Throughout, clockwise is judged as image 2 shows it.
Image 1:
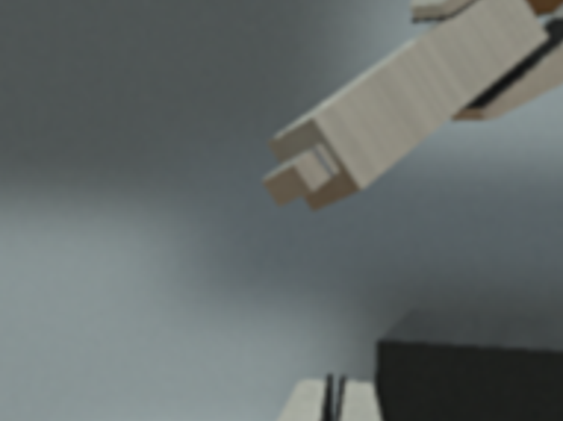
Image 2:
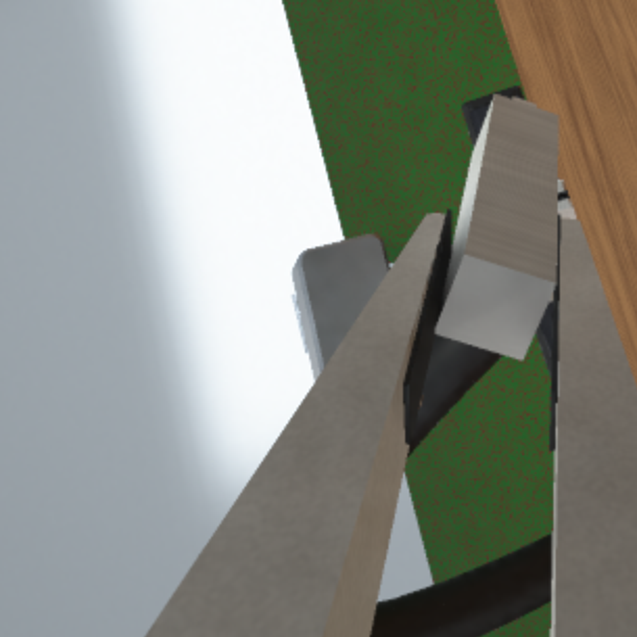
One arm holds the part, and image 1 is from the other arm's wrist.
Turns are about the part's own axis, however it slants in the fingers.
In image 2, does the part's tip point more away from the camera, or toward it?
away
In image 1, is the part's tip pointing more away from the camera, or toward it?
toward
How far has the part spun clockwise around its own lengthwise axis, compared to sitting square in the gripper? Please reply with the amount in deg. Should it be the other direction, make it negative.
18
